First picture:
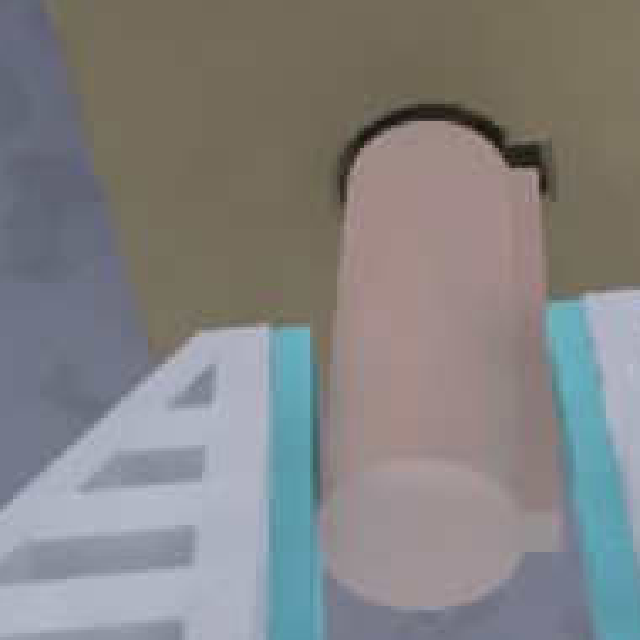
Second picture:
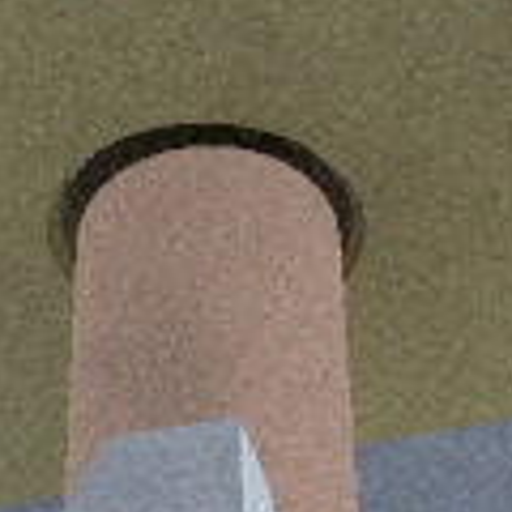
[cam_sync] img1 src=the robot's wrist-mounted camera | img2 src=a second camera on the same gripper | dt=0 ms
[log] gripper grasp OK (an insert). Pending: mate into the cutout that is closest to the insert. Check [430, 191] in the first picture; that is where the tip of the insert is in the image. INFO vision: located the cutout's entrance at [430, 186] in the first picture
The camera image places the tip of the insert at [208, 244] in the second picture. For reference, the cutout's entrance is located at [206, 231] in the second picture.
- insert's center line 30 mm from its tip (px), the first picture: [421, 516]
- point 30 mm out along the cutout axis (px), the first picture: [466, 525]
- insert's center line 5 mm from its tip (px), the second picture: [209, 345]
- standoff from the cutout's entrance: 0.6 mm
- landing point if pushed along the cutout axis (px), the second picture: [208, 231]
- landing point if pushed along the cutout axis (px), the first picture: [429, 185]
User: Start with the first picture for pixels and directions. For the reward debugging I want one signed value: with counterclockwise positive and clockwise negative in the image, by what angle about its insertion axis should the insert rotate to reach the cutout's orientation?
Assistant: 2°
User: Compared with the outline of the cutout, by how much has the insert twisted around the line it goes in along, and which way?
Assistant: Clockwise, 2°.
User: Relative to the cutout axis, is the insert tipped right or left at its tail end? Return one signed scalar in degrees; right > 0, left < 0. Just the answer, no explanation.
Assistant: -4
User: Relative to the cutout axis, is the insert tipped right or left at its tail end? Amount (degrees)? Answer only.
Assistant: left, 4°
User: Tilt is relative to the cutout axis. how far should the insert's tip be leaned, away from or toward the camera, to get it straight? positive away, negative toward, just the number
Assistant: -3°
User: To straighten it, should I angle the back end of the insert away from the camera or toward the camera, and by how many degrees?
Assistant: Away from the camera, 3 degrees
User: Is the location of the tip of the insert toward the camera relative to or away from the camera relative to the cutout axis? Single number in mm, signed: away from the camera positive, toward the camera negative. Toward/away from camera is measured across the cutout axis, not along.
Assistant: -0.1
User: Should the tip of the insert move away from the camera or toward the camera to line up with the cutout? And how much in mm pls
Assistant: away, 0.1 mm
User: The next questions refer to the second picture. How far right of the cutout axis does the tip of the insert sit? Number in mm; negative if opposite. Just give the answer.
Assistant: 0.1
